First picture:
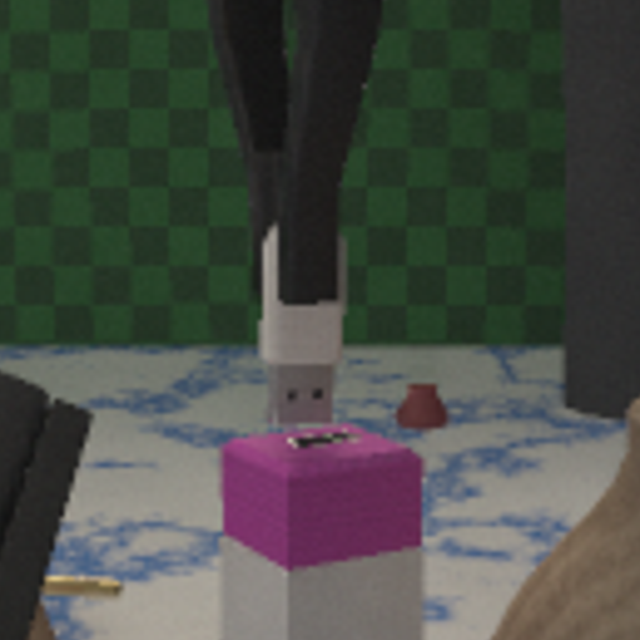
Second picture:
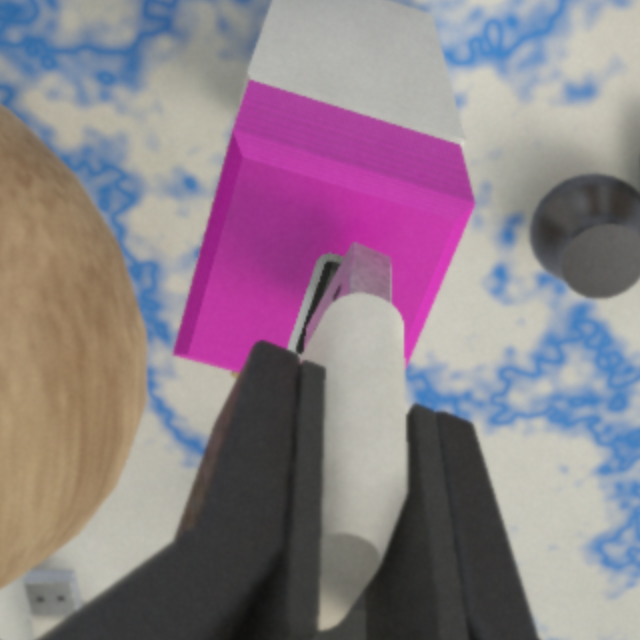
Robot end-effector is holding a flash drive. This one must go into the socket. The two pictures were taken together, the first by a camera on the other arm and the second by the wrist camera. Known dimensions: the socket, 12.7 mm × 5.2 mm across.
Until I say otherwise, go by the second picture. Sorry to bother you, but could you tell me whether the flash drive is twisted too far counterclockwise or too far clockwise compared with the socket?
Clockwise
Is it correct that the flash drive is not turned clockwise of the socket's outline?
No
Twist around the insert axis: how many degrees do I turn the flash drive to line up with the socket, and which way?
8°, counterclockwise
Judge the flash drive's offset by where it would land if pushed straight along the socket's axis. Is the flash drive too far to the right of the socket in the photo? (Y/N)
Y
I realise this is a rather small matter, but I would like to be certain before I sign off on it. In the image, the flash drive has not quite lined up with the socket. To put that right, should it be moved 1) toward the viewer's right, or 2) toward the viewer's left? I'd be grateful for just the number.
2
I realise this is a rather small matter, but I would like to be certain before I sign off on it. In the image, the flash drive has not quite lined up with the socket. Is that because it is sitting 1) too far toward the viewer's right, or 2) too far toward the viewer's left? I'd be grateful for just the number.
1
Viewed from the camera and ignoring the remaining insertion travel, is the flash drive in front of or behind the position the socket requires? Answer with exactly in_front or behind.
in_front
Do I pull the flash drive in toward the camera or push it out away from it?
Push it out away from the camera, 5.0 mm.
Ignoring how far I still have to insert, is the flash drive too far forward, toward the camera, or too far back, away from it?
It's too far forward.
